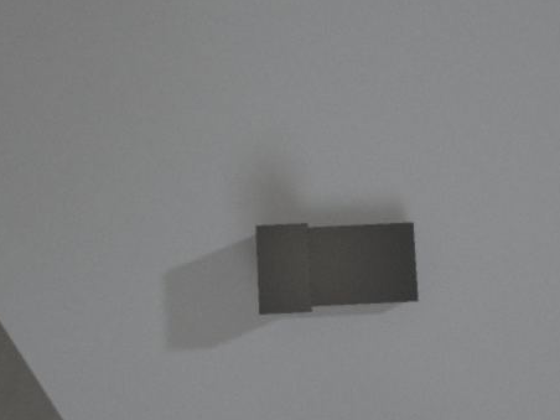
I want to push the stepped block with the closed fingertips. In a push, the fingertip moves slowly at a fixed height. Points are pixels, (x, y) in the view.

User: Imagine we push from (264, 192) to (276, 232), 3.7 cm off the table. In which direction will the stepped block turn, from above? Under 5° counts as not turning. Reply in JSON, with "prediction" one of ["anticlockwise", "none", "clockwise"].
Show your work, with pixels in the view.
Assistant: In the view, it goes mostly down.
The center of mass is at (319, 266).
The push's line passes left of the center of mass.
Pushing down, left of the center of mass, turns it counterclockwise.
Answer: {"prediction": "anticlockwise"}
